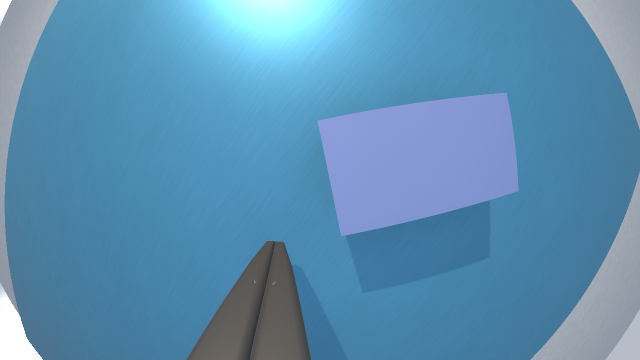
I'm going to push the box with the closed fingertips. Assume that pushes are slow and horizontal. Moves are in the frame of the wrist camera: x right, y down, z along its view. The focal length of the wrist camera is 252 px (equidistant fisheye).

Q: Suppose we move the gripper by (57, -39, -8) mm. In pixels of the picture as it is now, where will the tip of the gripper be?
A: (382, 179)

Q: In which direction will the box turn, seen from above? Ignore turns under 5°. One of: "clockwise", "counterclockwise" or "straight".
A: straight
